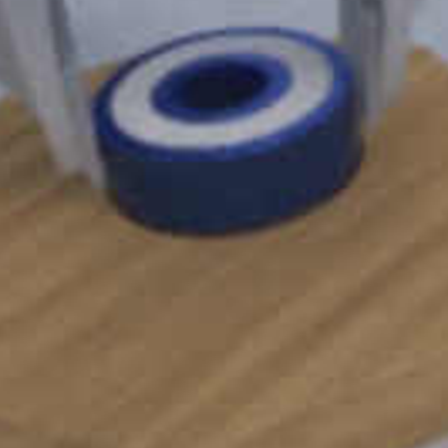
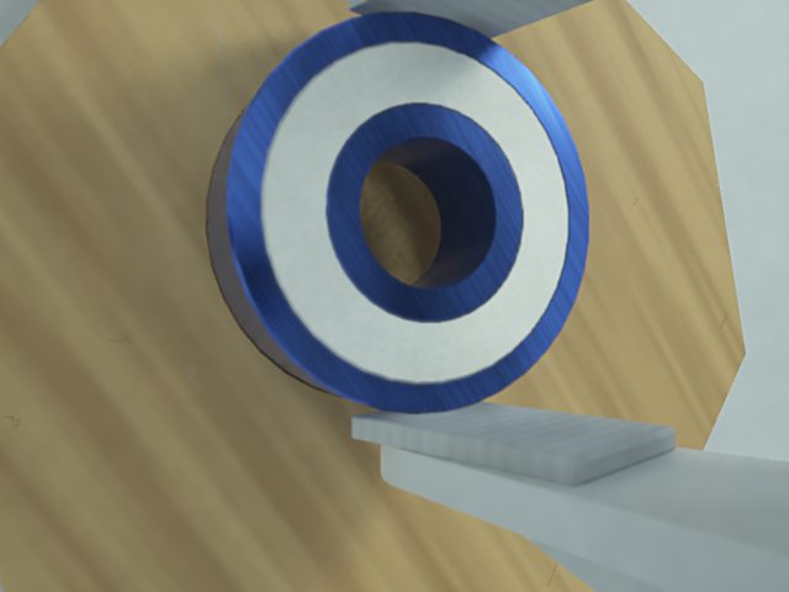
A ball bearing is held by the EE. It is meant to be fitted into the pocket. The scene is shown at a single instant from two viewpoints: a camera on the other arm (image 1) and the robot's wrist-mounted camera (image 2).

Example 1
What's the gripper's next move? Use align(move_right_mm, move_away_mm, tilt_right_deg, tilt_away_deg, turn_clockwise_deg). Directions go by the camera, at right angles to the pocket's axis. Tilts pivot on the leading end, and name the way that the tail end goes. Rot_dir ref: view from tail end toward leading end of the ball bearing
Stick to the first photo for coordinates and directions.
align(0.0, -0.4, 0, 0, 0)

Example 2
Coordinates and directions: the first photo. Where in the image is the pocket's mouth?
[233, 160]

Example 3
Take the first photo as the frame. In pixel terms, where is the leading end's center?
[233, 155]

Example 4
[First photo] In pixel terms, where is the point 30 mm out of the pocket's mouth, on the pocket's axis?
[206, 3]

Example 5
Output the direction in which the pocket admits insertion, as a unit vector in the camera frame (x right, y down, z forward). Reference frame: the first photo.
[0.08, 0.81, 0.59]

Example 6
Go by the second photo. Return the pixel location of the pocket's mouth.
[384, 227]

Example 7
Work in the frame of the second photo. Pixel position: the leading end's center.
[383, 226]

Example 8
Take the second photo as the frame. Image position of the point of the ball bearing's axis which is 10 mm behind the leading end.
[416, 217]

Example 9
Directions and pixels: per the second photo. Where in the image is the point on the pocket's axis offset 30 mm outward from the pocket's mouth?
[514, 191]

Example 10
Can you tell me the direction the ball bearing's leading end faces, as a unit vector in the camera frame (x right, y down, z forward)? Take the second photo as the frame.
[-0.40, 0.01, 0.92]

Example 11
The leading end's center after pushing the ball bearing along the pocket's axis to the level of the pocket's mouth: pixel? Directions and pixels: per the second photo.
[381, 226]

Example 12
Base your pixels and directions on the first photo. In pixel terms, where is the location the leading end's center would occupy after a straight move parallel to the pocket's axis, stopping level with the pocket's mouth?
[233, 159]

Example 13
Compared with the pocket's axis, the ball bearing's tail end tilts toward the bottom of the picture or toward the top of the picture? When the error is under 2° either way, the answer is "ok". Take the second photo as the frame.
ok

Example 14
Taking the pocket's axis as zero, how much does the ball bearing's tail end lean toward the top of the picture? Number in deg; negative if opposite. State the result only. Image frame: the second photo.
0
